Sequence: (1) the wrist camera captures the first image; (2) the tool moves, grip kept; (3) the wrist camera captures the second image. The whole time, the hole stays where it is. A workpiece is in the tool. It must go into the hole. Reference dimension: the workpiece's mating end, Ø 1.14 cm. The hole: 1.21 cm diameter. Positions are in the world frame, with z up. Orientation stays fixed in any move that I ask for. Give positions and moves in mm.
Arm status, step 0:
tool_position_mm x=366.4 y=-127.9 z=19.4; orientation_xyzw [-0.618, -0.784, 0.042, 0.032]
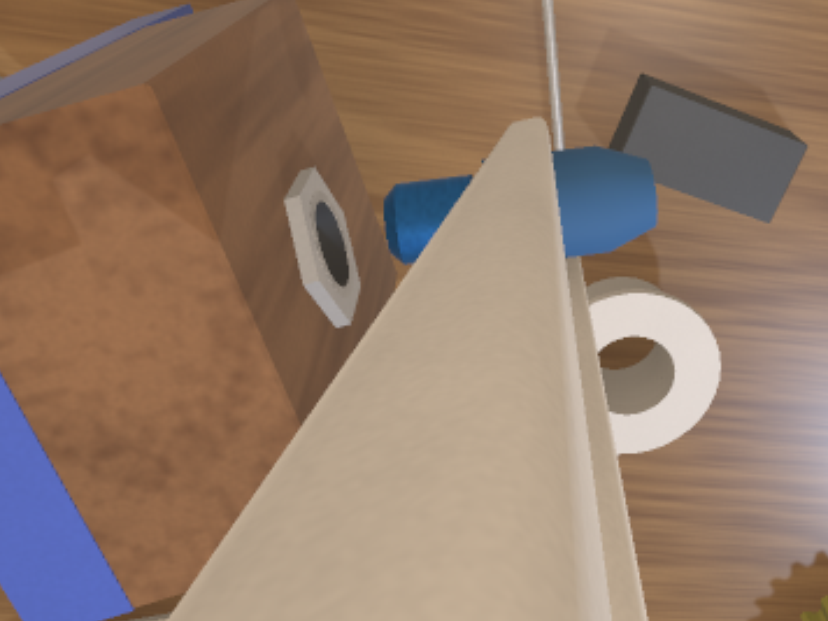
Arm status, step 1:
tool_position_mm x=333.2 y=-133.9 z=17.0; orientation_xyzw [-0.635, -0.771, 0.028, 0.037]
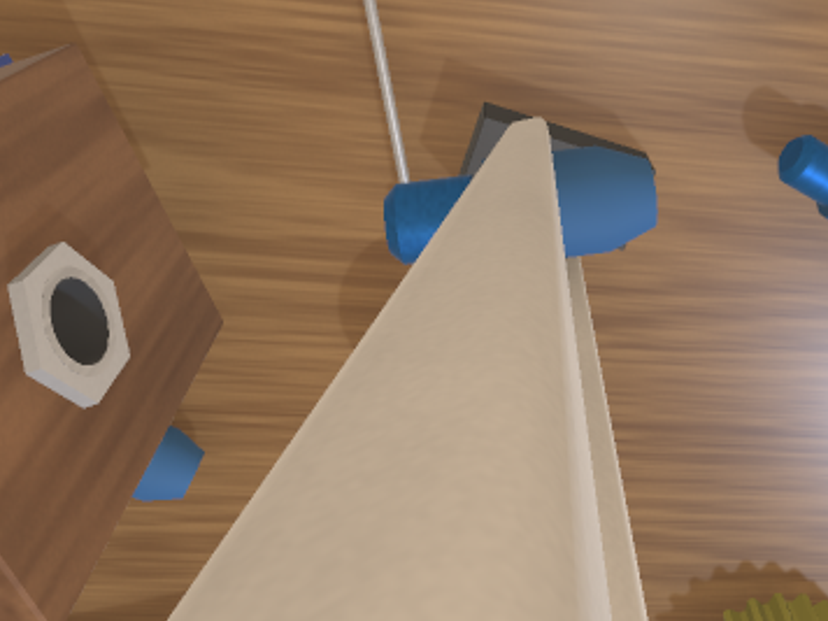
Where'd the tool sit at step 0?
x=366.4 y=-127.9 z=19.4
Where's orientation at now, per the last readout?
[-0.635, -0.771, 0.028, 0.037]
